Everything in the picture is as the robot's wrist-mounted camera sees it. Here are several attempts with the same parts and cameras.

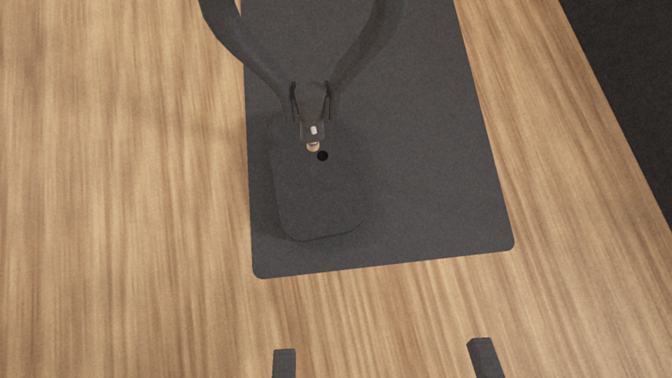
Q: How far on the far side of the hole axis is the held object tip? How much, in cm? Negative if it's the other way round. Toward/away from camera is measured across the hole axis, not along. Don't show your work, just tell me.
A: 0.0
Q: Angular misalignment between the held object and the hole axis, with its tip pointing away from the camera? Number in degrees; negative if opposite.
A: 0
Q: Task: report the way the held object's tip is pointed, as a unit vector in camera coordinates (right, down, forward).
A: [-0.05, 0.27, 0.96]

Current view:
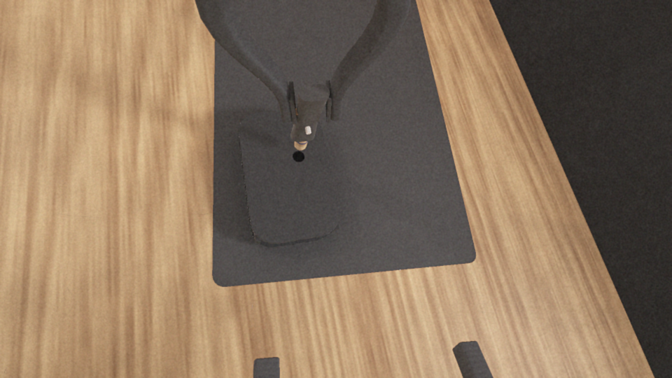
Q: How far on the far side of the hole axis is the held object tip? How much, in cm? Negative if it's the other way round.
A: 0.4
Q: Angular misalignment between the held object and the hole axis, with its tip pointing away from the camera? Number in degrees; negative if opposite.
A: 6
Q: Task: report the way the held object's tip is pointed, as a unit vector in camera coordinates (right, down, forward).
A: [-0.20, 0.24, 0.95]
